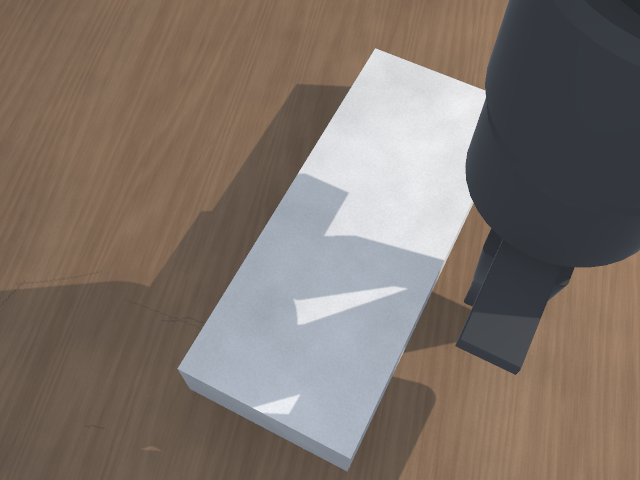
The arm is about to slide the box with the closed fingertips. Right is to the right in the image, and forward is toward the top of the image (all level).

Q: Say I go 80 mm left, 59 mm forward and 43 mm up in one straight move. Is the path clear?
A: No
